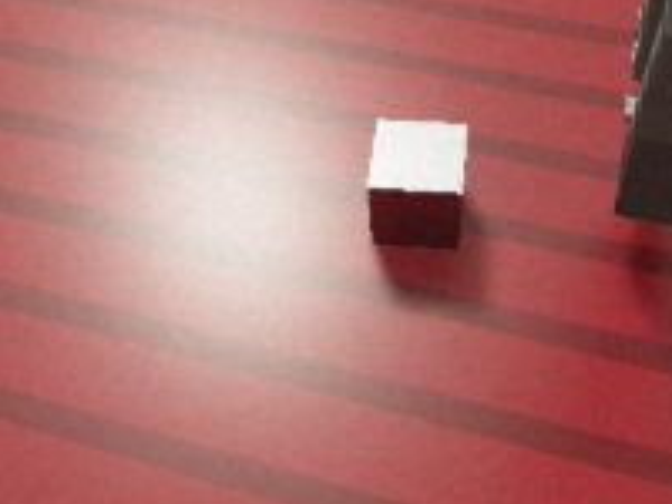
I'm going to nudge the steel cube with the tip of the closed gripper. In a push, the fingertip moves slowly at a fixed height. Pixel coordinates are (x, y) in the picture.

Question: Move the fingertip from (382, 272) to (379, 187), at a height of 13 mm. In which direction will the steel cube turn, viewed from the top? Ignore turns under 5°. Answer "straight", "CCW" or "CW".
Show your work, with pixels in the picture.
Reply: In the picture, it goes mostly up.
The center of mass is at (418, 185). Projected to the push's height, it's at (418, 175).
The push's line passes left of the center of mass.
Pushing up, left of the center of mass, turns it clockwise.
Answer: CW
